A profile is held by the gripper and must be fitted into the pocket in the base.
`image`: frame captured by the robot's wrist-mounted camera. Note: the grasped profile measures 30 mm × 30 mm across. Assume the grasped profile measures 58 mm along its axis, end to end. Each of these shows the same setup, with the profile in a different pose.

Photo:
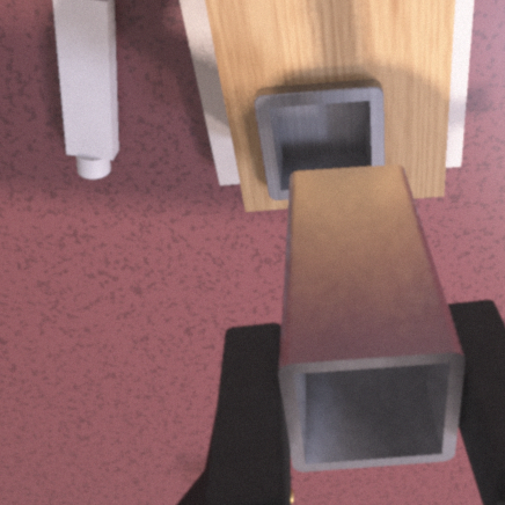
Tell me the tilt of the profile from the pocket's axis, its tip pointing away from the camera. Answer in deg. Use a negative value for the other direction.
2

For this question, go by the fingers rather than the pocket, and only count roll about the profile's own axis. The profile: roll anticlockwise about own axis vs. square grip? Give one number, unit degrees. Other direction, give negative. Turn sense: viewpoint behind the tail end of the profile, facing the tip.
0

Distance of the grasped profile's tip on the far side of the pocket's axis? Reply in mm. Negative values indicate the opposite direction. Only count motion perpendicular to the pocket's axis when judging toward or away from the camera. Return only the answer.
3.8

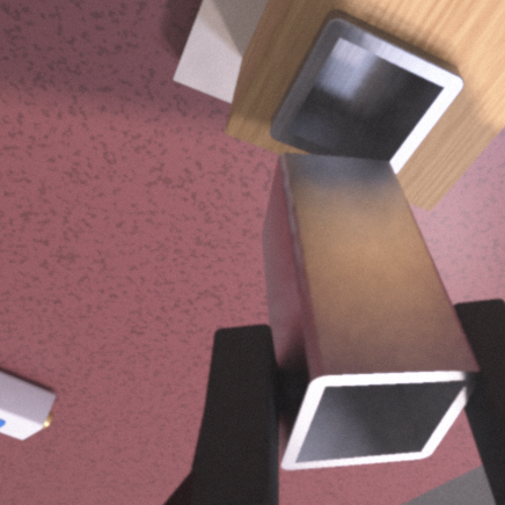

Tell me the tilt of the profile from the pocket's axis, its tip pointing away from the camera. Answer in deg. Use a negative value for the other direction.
0

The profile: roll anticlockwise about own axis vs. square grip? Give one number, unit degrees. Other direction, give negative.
-16

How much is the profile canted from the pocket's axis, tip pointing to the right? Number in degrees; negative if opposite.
-8

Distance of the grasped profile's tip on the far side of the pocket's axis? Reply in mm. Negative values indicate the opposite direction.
18.9

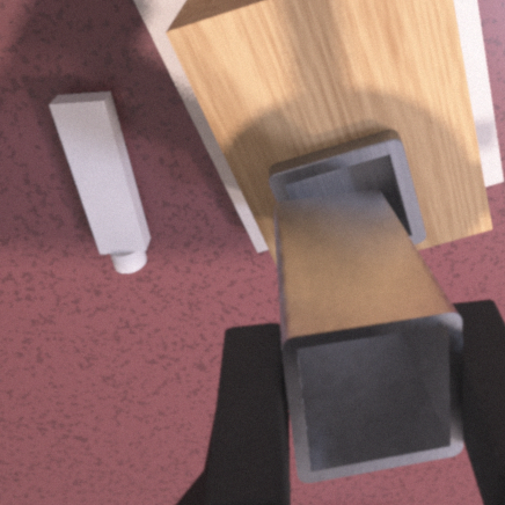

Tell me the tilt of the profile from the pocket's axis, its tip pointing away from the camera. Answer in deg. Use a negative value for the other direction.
13

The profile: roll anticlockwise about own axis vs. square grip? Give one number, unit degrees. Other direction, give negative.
0

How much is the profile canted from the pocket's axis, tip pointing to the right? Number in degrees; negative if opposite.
-5

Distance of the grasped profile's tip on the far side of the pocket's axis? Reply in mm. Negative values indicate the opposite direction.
2.1

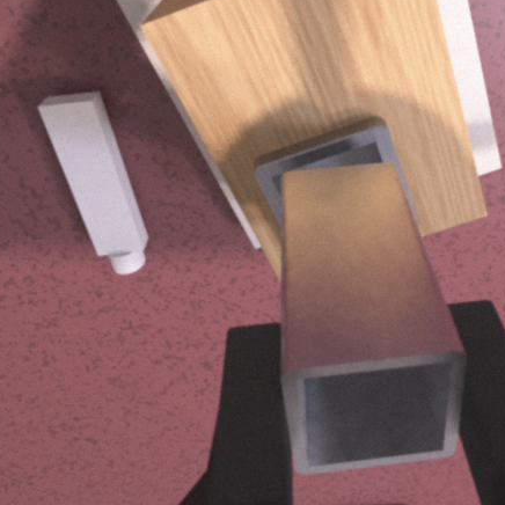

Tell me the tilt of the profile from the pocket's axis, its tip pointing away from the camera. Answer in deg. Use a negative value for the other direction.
0

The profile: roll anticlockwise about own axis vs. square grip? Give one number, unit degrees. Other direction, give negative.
0

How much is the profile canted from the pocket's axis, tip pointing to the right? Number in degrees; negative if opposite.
0

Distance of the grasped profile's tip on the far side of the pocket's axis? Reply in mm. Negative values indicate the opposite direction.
-3.1

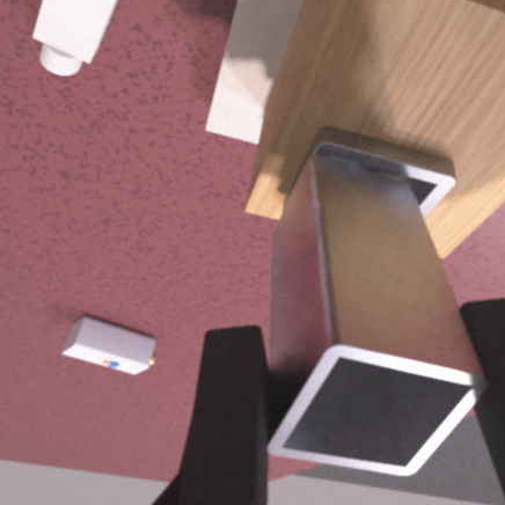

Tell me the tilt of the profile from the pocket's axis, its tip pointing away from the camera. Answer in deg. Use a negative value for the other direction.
18

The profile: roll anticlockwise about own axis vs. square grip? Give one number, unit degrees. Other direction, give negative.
-27

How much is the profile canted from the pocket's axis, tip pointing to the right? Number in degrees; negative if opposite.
-8

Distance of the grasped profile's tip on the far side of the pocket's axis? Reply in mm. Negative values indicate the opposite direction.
-3.3

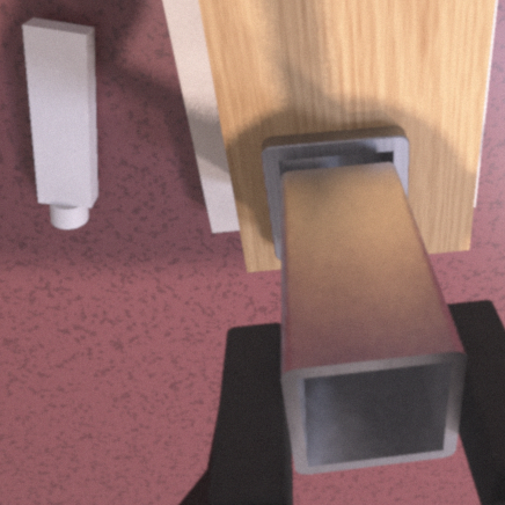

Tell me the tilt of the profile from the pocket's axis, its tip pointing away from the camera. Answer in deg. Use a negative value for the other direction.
0

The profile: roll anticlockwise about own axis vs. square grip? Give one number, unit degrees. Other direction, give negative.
0

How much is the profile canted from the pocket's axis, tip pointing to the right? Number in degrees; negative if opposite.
0

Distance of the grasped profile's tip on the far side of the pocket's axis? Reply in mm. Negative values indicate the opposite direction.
0.0

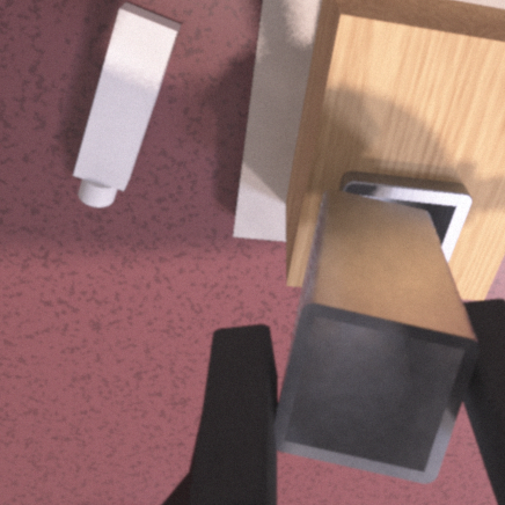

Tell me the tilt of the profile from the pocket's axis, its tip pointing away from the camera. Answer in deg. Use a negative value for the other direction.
17

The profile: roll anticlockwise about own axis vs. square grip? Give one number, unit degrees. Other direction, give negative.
-17

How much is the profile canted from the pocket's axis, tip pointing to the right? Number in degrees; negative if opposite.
4

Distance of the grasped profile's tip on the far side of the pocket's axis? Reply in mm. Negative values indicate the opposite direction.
-9.9

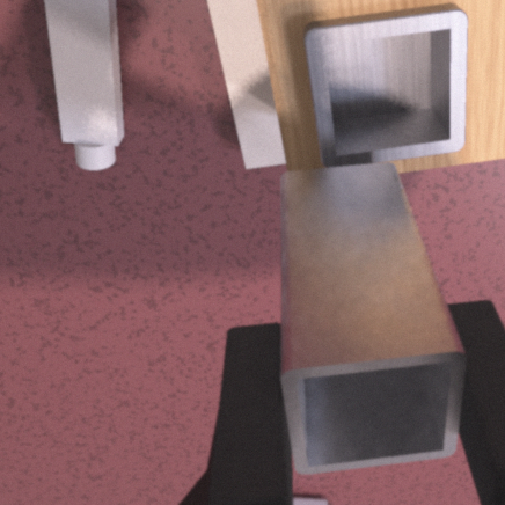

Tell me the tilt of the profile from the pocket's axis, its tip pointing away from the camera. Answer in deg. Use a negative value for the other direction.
0

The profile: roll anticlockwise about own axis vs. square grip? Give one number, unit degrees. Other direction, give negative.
0

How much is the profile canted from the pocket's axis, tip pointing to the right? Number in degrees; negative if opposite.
0

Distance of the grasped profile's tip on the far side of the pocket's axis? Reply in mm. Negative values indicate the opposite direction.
27.1
